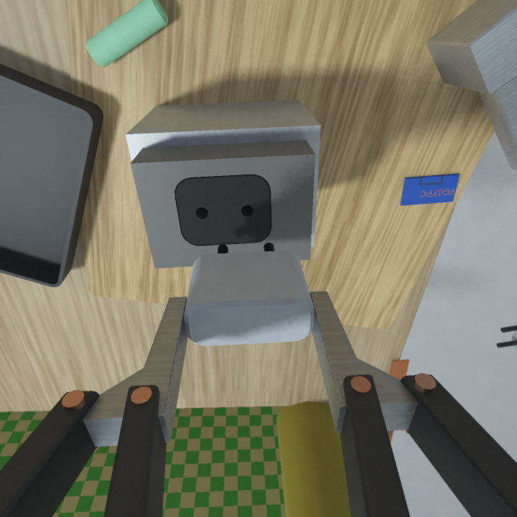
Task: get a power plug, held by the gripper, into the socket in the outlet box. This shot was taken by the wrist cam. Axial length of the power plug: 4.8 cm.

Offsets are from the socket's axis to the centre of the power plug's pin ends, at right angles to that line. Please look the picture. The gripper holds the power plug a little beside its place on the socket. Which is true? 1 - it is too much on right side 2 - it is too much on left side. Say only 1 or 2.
1
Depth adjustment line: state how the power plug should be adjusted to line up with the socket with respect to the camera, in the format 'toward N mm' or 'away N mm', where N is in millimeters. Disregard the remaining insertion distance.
toward 11.4 mm
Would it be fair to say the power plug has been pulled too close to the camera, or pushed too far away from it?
pushed
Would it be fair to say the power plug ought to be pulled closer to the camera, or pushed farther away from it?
pulled
